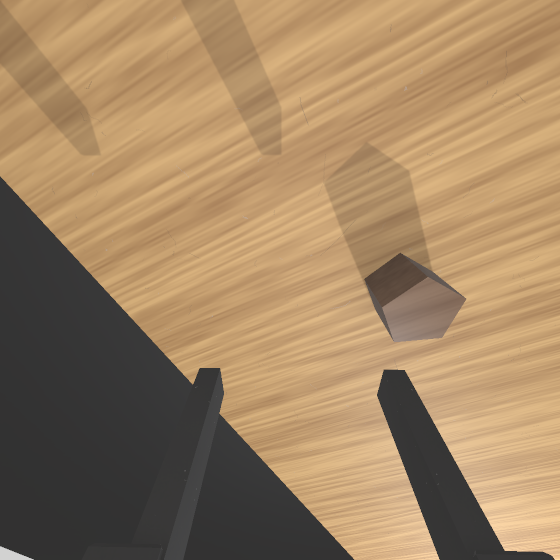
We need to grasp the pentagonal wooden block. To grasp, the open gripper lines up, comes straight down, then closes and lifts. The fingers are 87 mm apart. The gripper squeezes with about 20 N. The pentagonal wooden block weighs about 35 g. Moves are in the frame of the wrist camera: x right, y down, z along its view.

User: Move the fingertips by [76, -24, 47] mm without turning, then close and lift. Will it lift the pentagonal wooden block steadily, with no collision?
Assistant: Yes.

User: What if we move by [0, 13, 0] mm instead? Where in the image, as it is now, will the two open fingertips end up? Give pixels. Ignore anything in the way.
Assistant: [222, 403] and [379, 405]

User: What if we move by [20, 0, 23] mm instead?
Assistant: [261, 365] and [396, 366]

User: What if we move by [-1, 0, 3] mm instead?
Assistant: [221, 377] and [375, 379]

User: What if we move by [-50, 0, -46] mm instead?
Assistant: [58, 429] and [292, 432]

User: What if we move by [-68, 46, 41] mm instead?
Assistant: [141, 421] and [261, 422]

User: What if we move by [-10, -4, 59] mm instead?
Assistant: [227, 344] and [336, 345]

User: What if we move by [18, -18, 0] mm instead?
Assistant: [254, 347] and [411, 348]

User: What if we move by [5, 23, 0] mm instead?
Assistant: [232, 420] and [389, 422]
